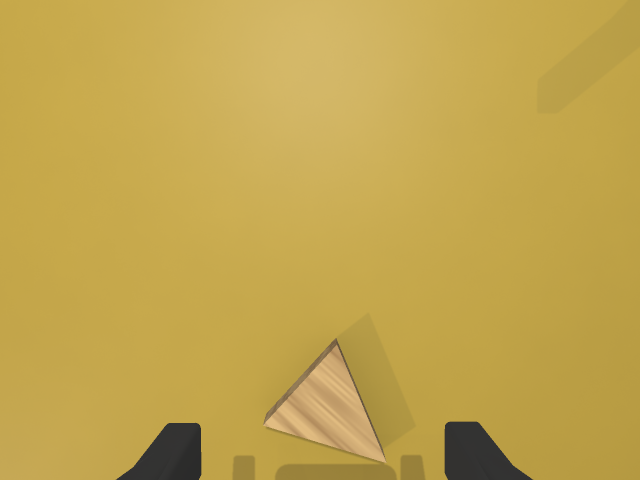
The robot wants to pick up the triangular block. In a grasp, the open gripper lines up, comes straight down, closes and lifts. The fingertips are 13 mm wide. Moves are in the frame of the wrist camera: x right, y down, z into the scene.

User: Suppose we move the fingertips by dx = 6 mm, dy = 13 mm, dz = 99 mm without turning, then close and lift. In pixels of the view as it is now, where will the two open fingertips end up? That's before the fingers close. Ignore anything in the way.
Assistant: (266, 382) and (400, 381)

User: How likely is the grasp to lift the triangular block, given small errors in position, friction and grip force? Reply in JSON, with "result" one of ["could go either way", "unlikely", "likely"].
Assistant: {"result": "unlikely"}
